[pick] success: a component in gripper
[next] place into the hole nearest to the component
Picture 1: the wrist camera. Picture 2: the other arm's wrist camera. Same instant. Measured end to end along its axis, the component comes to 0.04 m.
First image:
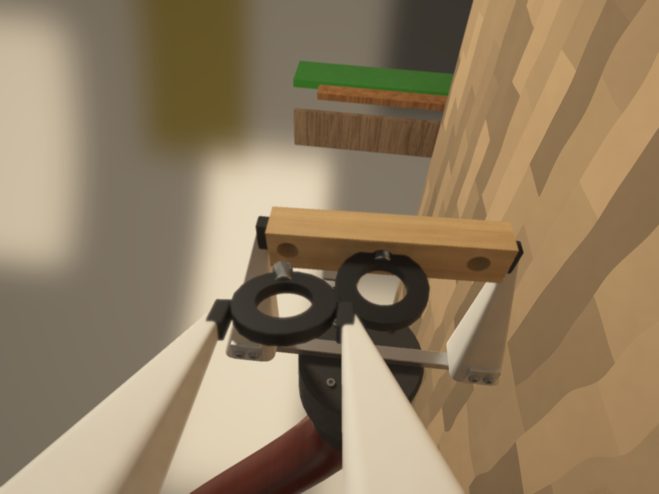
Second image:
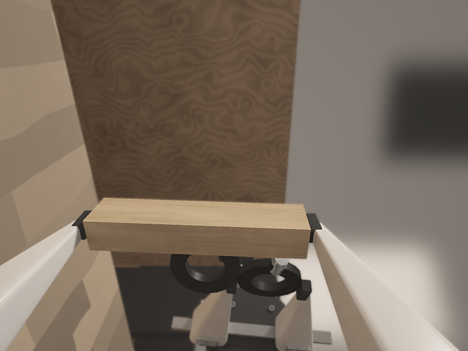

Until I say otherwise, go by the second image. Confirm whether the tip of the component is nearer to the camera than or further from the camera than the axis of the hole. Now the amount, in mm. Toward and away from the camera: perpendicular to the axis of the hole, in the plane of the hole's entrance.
further, 3.1 mm
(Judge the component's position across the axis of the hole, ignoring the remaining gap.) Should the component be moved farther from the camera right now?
No
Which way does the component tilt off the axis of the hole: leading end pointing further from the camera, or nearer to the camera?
nearer
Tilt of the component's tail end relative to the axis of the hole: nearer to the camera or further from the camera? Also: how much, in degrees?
further, 17°
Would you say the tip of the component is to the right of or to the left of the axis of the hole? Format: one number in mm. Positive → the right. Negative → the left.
-0.7
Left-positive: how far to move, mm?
-0.7 mm
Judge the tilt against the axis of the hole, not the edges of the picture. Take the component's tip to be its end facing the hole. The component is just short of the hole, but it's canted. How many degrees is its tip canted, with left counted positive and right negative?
-15°
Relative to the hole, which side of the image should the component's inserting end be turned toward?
Left
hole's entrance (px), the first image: [287, 250]
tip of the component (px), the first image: [282, 269]
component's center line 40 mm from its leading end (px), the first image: [286, 340]
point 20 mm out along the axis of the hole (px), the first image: [279, 290]
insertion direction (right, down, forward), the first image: [0.09, -0.74, 0.66]
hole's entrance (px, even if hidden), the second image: [284, 242]
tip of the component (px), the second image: [281, 258]
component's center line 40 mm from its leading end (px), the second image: [260, 292]
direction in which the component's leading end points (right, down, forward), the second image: [0.20, -0.69, -0.69]
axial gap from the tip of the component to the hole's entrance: 12.4 mm
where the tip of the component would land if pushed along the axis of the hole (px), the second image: [283, 238]
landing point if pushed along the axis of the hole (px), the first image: [287, 245]
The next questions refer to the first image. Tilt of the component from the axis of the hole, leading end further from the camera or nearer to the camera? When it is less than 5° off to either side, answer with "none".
further
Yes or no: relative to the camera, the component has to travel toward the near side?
No
